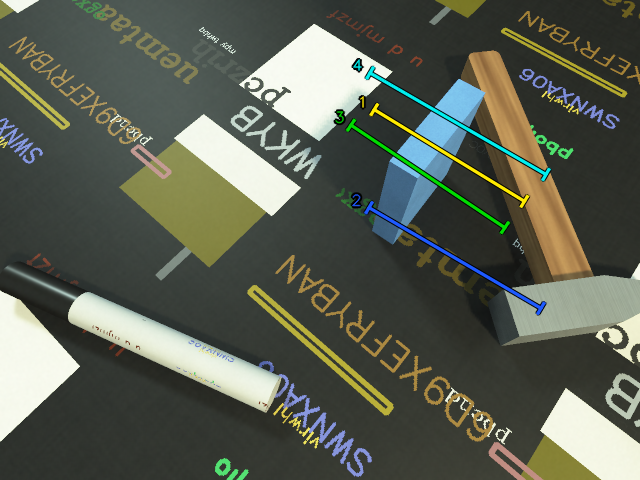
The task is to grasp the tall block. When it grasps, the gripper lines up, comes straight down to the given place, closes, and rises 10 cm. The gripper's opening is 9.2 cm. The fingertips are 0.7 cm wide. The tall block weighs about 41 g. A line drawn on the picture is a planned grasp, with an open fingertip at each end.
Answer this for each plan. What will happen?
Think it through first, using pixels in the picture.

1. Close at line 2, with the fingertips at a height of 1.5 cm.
Open fingertips: [369, 207] and [540, 308]
Way in: a finger hits the hammer at [552, 313].
Answer: A finger hits the hammer on the way in.
